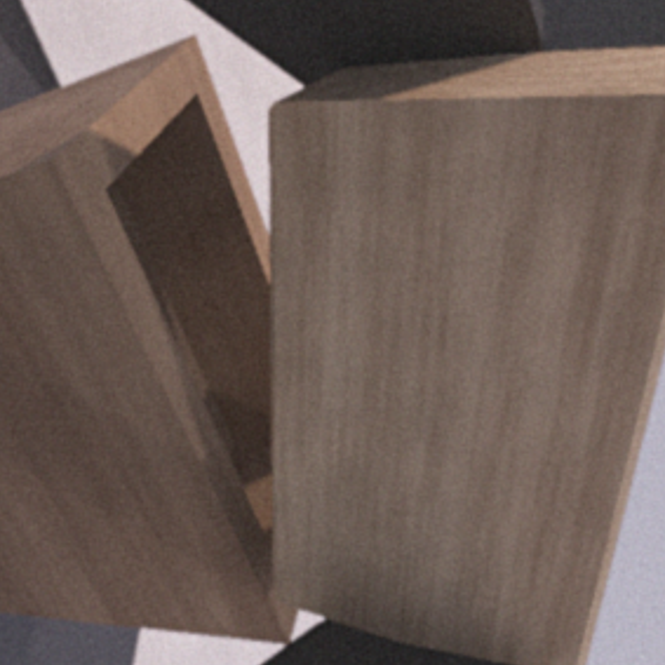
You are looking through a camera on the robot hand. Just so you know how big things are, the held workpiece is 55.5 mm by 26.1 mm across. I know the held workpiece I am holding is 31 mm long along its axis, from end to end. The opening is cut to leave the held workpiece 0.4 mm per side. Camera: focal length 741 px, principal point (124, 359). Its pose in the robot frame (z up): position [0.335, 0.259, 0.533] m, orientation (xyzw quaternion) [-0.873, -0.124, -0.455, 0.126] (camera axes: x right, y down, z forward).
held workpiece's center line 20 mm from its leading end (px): (506, 366)
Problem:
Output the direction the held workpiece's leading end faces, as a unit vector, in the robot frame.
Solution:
[-0.15, 0.22, -0.96]
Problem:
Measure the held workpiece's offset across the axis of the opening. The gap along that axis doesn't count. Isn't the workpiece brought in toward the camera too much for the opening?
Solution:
Yes
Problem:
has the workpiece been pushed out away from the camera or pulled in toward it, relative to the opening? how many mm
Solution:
pulled in toward the camera, 4 mm
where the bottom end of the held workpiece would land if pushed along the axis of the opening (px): (230, 349)
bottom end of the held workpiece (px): (309, 339)
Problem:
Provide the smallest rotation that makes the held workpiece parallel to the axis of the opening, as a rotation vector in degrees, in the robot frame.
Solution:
[-12, -9, 0]
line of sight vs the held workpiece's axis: 74 degrees
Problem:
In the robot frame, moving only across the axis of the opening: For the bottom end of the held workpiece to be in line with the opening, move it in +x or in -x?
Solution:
+x
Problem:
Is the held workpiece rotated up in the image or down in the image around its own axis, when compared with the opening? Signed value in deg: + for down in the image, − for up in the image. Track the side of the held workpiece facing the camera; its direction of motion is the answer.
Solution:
-11
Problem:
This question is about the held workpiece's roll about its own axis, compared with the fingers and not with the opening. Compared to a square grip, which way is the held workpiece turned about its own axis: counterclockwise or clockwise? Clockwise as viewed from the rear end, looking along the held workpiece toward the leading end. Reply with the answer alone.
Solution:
counterclockwise
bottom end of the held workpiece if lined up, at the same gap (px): (320, 335)
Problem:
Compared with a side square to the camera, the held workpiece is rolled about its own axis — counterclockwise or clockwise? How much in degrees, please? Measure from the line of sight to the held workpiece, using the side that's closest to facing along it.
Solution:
27 degrees counterclockwise
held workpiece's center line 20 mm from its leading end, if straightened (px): (506, 314)
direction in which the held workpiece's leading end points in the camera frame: [-0.86, -0.15, 0.49]
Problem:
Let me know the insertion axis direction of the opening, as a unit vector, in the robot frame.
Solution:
[0.00, 0.00, -1.00]
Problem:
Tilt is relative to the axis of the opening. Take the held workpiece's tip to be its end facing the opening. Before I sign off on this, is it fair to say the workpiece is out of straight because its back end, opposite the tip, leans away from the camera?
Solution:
Yes
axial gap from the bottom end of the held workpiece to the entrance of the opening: 10 mm
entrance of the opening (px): (243, 345)
